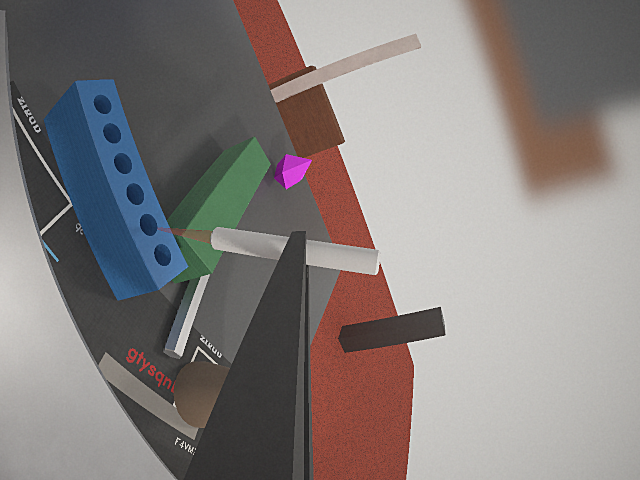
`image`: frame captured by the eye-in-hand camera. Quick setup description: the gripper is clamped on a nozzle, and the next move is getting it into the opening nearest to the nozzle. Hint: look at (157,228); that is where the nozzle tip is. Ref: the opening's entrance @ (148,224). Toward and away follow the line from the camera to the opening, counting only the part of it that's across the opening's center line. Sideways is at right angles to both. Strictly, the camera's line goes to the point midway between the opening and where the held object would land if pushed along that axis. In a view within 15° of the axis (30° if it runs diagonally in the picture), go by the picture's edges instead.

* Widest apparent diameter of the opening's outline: 23 px
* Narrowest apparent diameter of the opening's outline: 17 px
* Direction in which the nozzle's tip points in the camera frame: [-0.97, -0.14, 0.18]
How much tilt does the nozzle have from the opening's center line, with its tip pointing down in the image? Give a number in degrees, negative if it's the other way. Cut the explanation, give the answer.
-24
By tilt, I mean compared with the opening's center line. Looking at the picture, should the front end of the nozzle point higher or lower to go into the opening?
lower
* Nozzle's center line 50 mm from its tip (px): (246,242)
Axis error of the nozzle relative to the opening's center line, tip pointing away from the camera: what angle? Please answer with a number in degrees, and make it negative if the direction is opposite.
-3
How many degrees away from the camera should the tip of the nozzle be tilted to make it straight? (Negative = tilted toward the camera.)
3°
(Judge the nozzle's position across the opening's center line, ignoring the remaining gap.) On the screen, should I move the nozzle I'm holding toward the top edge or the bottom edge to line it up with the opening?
top
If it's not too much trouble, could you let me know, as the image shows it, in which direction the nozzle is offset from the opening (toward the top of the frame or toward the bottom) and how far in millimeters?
Toward the bottom of the frame, 4 mm
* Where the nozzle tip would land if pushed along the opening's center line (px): (152,231)
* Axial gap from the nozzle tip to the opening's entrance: 5 mm
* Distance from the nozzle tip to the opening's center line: 4 mm
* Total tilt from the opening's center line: 25 deg
